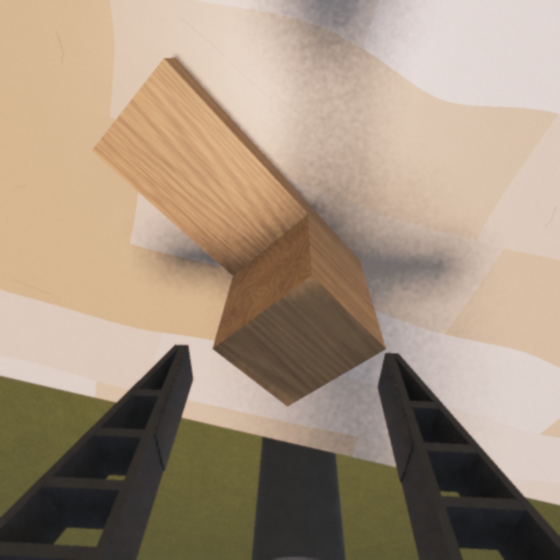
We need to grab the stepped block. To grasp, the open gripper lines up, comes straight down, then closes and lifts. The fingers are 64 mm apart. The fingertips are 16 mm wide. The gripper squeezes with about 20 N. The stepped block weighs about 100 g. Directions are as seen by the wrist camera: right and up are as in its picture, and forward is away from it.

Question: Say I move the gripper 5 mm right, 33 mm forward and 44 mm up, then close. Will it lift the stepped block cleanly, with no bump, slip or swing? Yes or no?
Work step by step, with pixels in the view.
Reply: Open fingertips: [222, 243] and [372, 248]
Their height above the table: 21 mm
Way in: clear.
The fingers overlap it by 44 mm from their tips.
They meet a corner or a slope.
That's too steep for friction to hold.
Answer: No

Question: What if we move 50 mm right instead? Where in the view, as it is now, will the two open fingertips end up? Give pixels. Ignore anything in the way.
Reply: [337, 362] and [529, 370]

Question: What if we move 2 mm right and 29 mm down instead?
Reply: [195, 448] and [385, 457]

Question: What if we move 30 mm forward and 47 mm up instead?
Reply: [208, 235] and [361, 240]

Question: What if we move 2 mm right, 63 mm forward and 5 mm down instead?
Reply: [224, 345] and [350, 350]
